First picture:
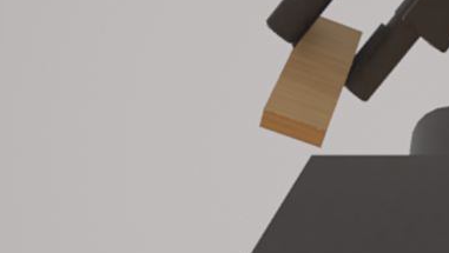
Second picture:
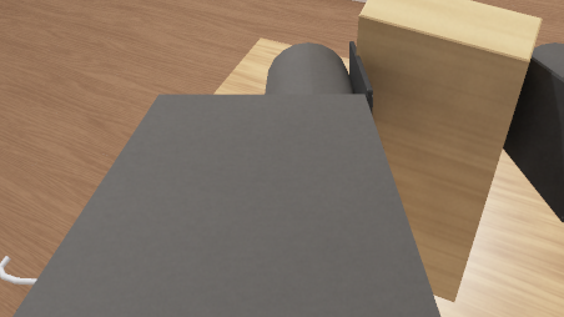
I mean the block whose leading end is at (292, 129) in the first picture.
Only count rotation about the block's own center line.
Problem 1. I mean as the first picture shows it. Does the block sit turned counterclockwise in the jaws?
yes
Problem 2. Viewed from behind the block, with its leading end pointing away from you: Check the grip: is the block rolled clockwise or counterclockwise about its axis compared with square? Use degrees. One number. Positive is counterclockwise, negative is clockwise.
-22.9
